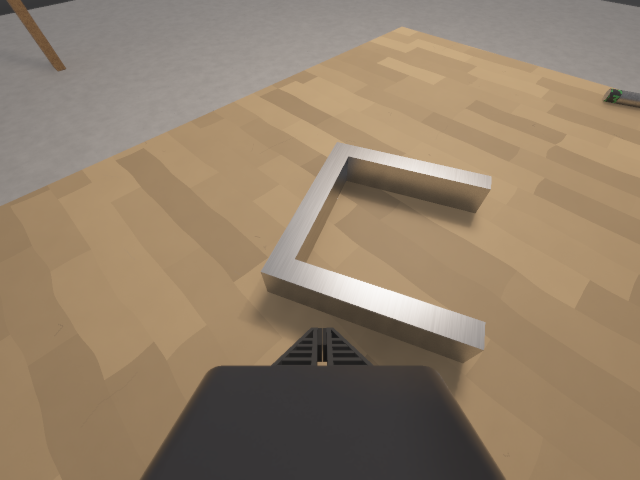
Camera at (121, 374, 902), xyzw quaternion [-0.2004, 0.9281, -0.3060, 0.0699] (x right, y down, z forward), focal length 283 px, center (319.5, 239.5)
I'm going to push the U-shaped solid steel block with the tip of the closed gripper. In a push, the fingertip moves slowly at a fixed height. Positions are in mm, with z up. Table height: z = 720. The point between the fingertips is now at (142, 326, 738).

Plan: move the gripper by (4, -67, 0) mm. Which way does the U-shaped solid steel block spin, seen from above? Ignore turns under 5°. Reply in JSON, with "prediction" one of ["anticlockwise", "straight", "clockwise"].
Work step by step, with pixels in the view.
The push goes from (322, 335) to (356, 246).
In the view, it goes mostly up.
The center of mass is at (364, 223).
The push's line passes through the center of mass.
Pushing up, through the center of mass, slides it with almost no turn.
Answer: {"prediction": "straight"}
